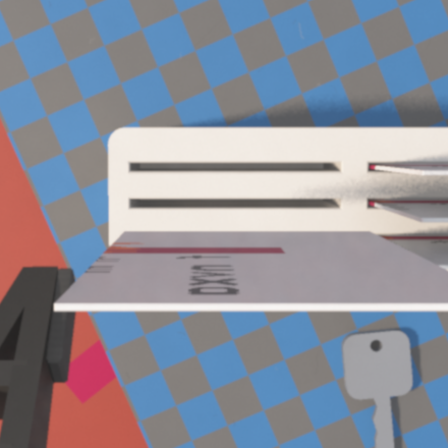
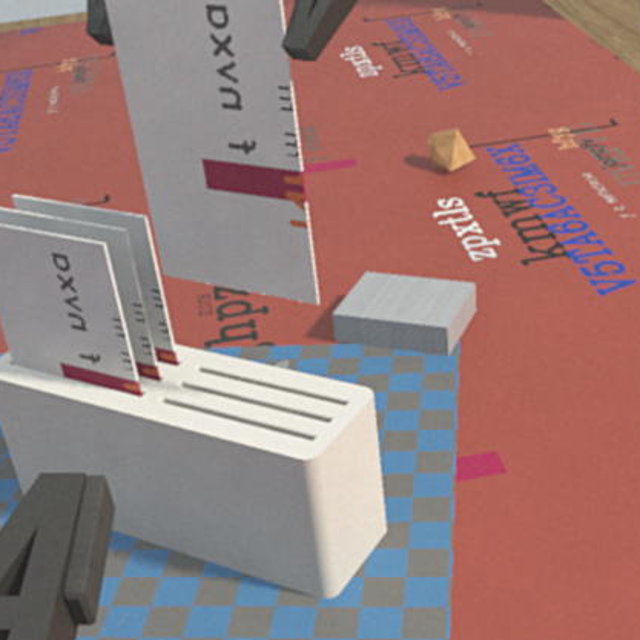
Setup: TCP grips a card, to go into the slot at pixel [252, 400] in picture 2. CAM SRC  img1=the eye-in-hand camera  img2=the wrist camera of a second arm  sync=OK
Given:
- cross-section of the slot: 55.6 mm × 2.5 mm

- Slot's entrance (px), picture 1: [235, 203]
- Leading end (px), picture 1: [247, 233]
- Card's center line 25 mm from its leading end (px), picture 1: [253, 246]
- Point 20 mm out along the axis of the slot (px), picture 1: [238, 208]
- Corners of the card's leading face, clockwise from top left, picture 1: [130, 231], [363, 231], [363, 235], [130, 235]
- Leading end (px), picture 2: [238, 289]
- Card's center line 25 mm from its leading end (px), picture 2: [225, 208]
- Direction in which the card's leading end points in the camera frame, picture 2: [0.09, 0.82, 0.56]
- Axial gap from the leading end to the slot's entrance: 36 mm
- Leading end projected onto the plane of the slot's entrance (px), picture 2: [256, 393]
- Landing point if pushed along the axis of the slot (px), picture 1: [240, 219]
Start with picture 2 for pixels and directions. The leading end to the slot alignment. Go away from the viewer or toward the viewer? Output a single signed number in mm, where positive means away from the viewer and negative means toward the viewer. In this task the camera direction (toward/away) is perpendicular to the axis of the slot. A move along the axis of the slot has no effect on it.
-4
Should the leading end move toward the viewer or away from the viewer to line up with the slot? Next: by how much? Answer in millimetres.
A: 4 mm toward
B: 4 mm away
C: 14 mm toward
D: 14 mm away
A
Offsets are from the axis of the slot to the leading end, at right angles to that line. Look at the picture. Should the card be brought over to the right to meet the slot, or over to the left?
left
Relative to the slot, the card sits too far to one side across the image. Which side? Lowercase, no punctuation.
right
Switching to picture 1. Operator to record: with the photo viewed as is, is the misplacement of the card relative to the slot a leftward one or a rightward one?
Rightward
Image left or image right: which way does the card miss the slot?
Image right
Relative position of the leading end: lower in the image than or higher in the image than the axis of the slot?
Lower
